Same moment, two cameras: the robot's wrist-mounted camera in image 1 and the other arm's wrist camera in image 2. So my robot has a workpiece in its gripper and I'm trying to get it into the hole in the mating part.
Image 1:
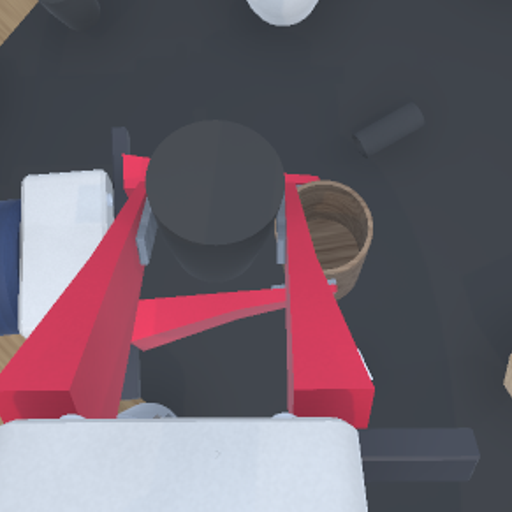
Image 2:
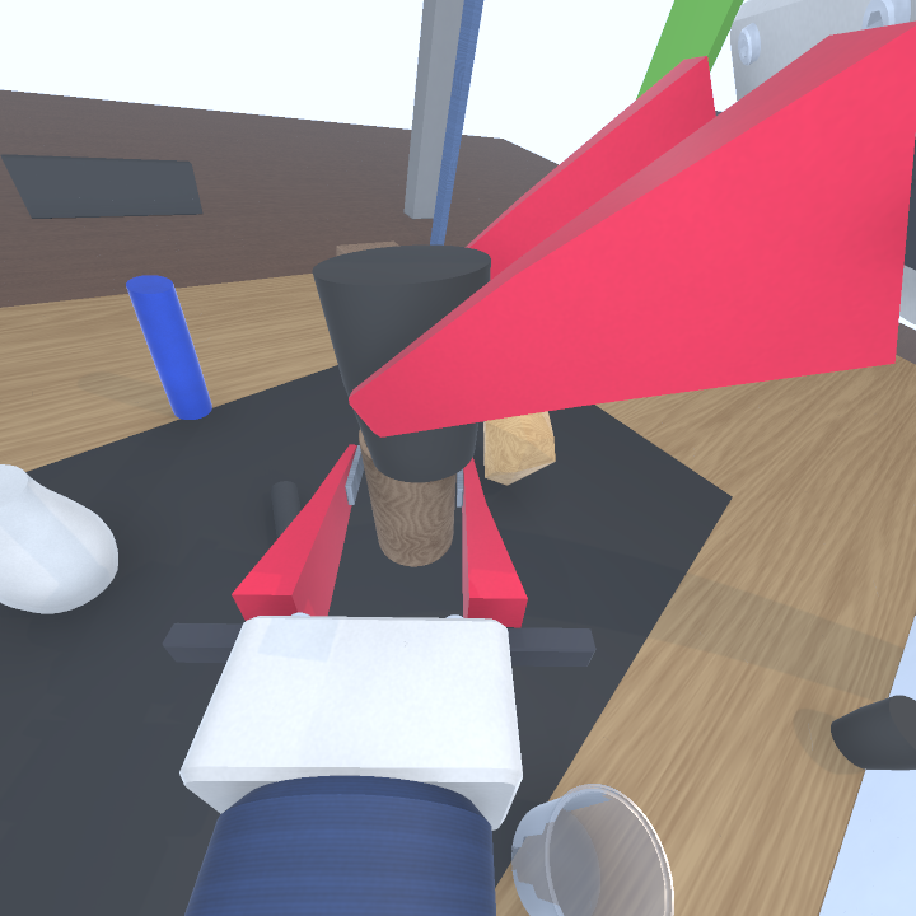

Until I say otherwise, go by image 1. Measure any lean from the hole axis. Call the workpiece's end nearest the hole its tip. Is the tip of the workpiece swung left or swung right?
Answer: It's swung left.
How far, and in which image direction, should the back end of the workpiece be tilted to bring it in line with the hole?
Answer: 9° to the left
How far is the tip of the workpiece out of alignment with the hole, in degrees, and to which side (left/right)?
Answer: 9 degrees, left
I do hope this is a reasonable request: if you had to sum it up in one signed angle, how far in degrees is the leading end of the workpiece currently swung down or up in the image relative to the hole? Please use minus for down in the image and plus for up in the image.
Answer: -5°
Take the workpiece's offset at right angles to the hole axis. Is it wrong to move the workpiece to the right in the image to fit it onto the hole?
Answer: No
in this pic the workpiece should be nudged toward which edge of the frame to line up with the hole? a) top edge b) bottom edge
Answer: a
